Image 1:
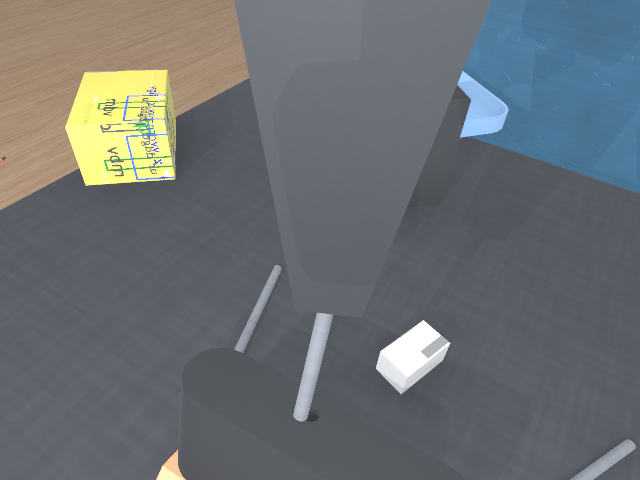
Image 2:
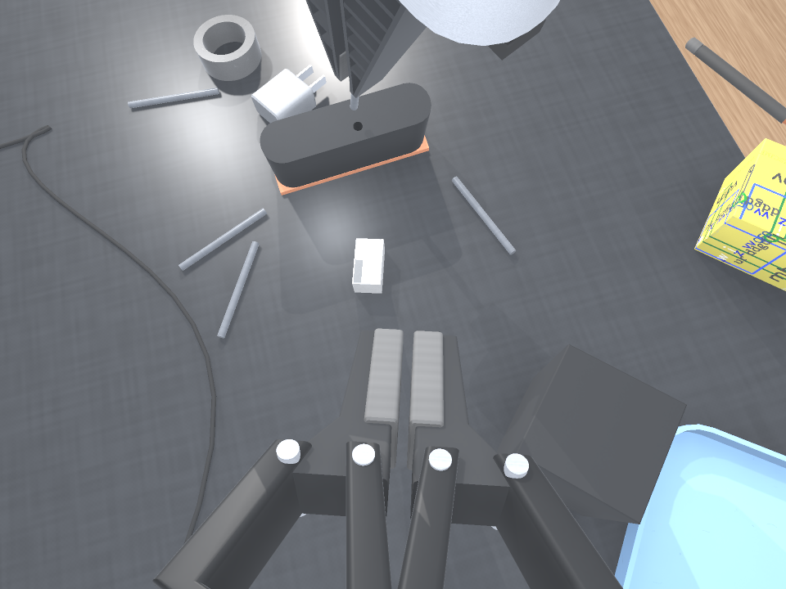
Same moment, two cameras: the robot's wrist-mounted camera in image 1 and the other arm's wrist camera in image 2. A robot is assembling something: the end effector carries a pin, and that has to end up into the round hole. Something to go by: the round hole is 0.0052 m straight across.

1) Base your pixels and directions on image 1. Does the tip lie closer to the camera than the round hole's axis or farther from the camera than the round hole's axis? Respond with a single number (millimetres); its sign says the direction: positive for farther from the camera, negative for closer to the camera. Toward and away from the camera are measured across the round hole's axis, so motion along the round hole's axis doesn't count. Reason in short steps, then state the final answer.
Image 1: tip at [300, 415], round hole at [310, 414]
Image 2: tip at [353, 106], round hole at [357, 126]
Let g be the gap along the axis, d the offset away from image 1's camera, and s the offset to the right in image 1
s ≈ -2.9 mm
In image 1 it looks -1.0 mm out along the axis: 0.64 g + 0.77 d + 0.01 s = -1.0
In image 2 it looks 10.1 mm out along the axis: 0.4 g - 0.77 d - 0.49 s = 10.1
Solving: g = 7.4 mm, d = -7.4 mm
Answer: -7.4
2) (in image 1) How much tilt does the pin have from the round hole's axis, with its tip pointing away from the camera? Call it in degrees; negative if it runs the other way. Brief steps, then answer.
If it were straight, the pin would be seen about 39° from end-on
It's seen about 46° from end-on
Its tail end leans 46 - 39 = 7° farther from the camera, so its tip points closer to the camera
Answer: -7
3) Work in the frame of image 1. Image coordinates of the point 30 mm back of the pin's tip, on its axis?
[321, 330]
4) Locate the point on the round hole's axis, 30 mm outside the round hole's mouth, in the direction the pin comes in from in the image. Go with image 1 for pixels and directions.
[329, 342]
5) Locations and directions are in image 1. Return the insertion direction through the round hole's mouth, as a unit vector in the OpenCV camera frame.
[-0.18, 0.85, 0.50]
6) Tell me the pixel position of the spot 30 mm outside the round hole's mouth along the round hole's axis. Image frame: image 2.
[356, 100]
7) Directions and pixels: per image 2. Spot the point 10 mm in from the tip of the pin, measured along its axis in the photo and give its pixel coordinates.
[354, 99]
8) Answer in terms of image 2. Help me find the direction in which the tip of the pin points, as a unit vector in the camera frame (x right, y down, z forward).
[-0.11, 0.03, 0.99]
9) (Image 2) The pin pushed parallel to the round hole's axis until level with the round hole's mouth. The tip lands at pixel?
[354, 112]
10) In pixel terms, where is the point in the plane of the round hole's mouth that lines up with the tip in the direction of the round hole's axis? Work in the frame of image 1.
[296, 432]
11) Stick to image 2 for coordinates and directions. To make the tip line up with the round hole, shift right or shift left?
right
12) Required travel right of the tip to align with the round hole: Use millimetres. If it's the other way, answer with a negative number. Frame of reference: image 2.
1.5
